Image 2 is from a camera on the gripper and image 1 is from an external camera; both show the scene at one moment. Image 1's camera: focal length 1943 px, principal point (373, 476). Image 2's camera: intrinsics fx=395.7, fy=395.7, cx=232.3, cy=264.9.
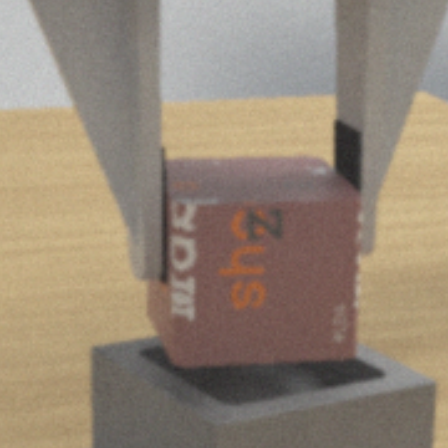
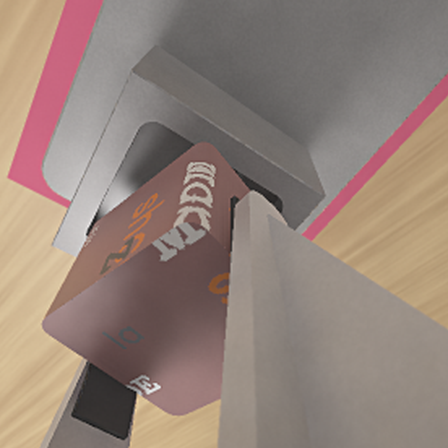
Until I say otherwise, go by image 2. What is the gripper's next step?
Twist the grasped piece 19° anticlockwise, as seen from its tail end. Move the grasped piece 5 mm to the left and 1 mm nearer to the camera. Then guide it straight in.

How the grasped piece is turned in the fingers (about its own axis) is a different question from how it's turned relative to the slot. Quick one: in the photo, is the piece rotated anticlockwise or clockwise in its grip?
It's rotated clockwise in its grip.

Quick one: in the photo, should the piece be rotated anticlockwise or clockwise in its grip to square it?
It should be rotated anticlockwise in its grip.
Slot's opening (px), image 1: (261, 363)
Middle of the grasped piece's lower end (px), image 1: (249, 333)
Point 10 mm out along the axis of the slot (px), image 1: (262, 319)
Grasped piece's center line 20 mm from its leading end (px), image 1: (250, 245)
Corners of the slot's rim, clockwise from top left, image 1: (132, 350), (290, 323), (393, 376), (228, 407)
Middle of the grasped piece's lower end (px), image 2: (196, 240)
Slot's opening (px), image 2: (182, 222)
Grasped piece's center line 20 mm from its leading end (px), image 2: (189, 289)
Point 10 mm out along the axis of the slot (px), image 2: (177, 243)
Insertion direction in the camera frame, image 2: [0.00, -0.61, 0.80]
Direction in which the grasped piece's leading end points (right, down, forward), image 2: [0.00, -0.61, 0.80]
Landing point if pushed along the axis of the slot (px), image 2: (197, 229)
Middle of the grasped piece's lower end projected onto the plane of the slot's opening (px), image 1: (248, 357)

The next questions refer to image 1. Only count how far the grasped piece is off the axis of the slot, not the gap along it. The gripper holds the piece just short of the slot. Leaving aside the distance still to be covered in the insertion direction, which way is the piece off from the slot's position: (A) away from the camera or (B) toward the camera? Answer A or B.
A

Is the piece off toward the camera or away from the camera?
away from the camera

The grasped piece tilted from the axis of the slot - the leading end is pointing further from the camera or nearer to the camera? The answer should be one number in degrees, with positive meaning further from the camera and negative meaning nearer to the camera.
0
